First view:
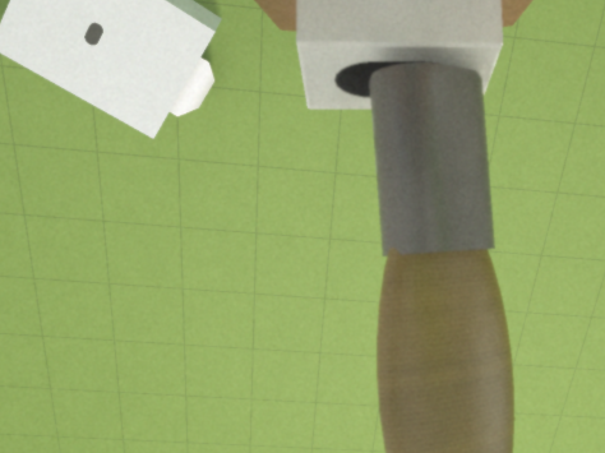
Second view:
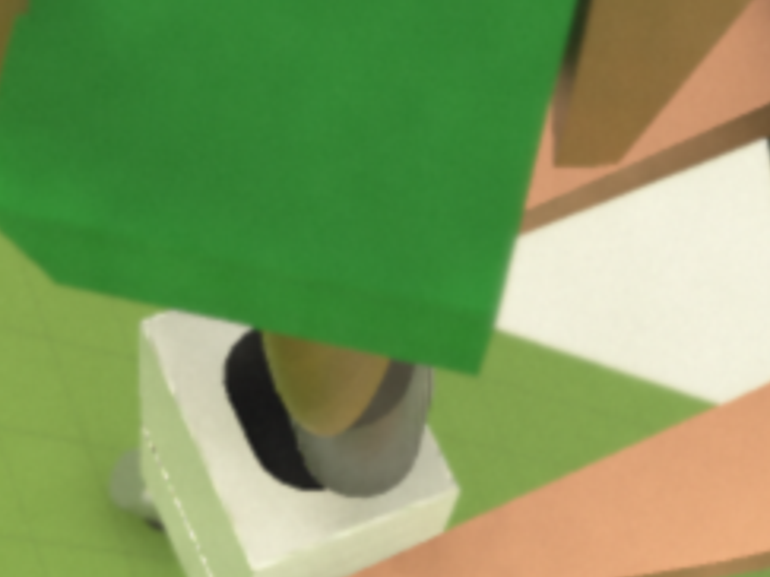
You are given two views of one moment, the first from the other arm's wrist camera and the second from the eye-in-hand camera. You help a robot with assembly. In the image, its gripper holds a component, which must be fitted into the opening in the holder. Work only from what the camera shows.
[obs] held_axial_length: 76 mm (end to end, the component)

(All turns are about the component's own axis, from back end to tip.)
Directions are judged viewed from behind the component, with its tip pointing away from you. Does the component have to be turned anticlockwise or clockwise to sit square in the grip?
Anticlockwise

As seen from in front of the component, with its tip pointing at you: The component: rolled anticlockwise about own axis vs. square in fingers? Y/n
Yes

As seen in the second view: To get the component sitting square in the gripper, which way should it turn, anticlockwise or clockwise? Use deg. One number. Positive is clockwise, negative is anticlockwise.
-15
